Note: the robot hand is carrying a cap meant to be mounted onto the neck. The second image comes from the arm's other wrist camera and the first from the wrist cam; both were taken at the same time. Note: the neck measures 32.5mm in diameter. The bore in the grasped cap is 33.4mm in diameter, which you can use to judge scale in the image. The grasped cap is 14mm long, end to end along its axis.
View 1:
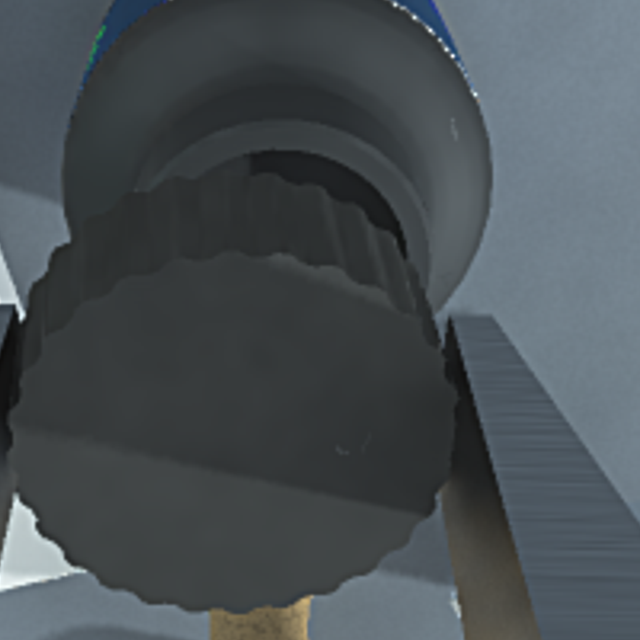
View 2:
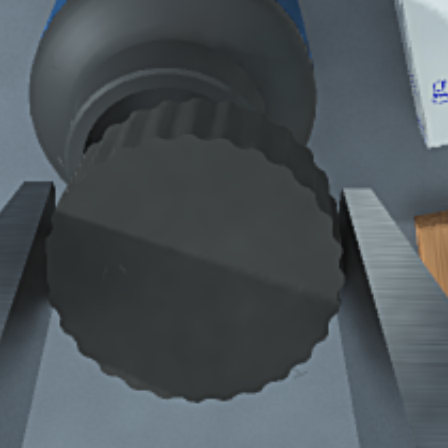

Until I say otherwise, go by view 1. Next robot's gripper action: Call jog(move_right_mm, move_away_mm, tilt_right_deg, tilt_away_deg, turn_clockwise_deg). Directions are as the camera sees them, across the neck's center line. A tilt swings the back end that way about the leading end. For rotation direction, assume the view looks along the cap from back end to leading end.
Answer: jog(5.2, -0.1, -4, -6, 0)

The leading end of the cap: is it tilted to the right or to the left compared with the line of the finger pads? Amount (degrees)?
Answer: 4° left
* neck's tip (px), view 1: [279, 270]
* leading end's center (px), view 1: [226, 355]
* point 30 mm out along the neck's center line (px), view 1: [285, 417]
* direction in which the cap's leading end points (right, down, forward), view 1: [-0.06, -0.52, 0.85]
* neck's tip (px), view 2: [167, 165]
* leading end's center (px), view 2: [200, 228]
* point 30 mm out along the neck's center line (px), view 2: [159, 276]
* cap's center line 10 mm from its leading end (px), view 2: [194, 262]
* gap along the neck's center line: 19 mm
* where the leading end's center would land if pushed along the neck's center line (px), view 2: [201, 165]
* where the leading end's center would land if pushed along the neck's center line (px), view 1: [229, 271]
